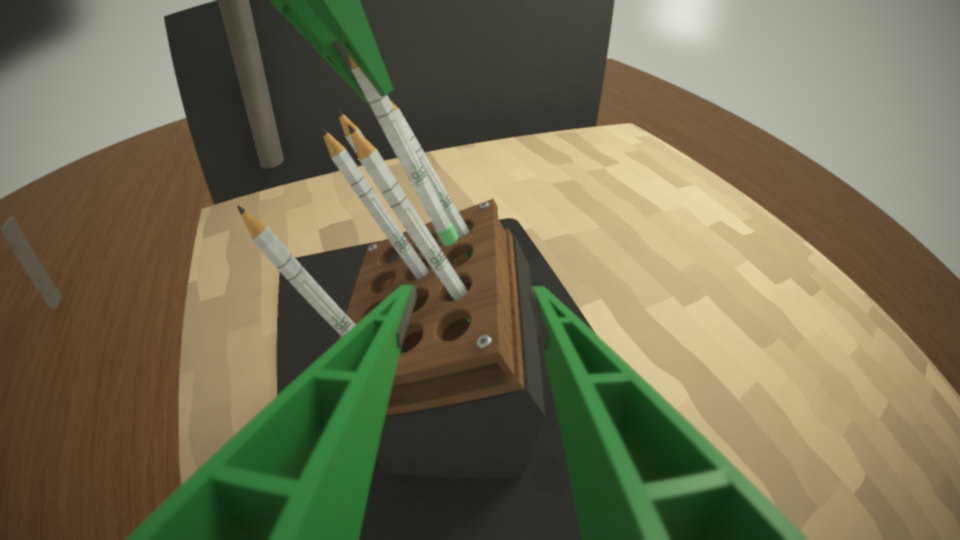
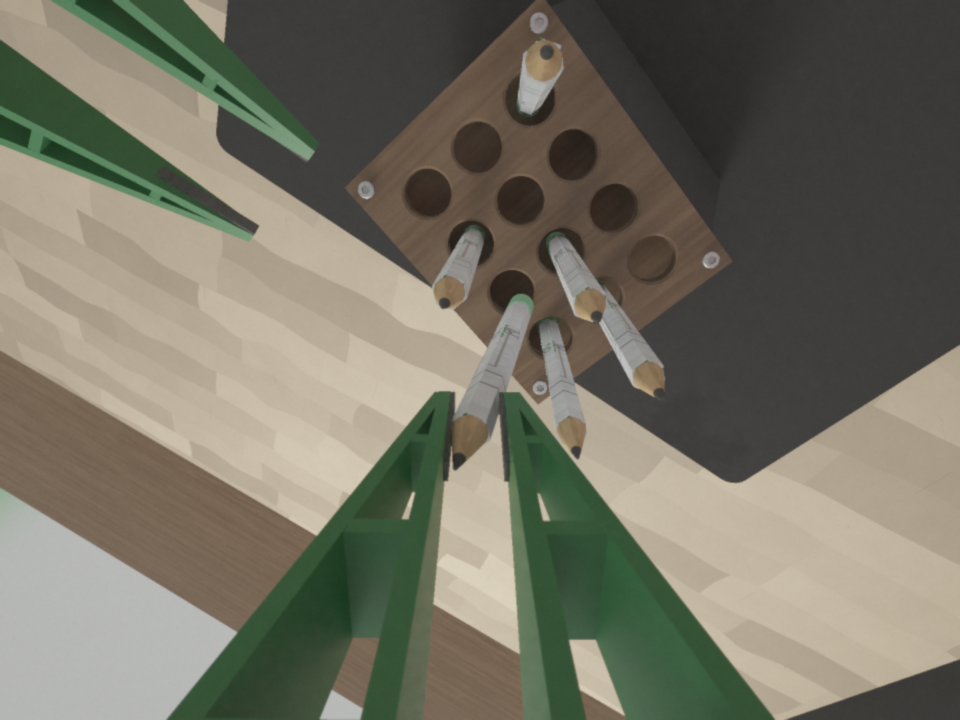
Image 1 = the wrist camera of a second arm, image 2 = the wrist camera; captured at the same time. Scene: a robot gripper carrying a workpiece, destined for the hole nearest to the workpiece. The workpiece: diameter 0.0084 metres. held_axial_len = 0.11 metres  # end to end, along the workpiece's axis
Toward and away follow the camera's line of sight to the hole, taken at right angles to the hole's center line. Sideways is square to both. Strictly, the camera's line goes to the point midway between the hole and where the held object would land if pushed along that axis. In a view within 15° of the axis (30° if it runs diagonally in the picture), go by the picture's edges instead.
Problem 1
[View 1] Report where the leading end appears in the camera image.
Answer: (450, 240)

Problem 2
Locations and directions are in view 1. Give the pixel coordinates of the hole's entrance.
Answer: (457, 255)

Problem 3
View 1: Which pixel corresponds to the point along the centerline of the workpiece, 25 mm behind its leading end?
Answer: (431, 203)

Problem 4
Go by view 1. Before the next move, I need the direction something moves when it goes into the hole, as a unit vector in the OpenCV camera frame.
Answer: [0.41, 0.69, 0.59]

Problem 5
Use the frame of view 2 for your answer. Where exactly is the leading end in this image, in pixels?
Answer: (521, 305)

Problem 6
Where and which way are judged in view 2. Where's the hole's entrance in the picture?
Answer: (511, 292)

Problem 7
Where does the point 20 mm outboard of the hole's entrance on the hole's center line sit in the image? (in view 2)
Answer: (511, 306)

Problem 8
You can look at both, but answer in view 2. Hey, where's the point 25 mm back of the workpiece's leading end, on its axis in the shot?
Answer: (513, 325)

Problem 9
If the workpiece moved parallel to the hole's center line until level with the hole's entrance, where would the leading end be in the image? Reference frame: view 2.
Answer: (521, 300)

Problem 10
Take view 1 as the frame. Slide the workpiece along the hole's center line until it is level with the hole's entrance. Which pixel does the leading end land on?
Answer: (456, 250)

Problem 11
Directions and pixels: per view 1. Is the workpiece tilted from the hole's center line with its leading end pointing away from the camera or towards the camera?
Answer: Away

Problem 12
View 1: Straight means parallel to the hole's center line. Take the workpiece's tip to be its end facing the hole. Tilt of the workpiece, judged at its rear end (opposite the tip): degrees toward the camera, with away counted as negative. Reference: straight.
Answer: 6°

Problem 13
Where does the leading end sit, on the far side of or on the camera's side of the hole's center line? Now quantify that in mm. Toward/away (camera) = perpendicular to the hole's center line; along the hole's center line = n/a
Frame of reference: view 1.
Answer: Far side, 4.5 mm

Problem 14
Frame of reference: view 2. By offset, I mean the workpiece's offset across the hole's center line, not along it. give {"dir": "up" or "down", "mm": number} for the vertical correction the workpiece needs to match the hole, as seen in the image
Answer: {"dir": "up", "mm": 2.9}

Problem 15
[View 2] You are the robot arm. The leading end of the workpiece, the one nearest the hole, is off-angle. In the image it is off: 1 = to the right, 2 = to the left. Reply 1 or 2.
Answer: 1

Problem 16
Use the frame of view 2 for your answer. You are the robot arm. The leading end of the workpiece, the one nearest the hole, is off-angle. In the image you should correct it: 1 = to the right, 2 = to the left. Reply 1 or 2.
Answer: 2
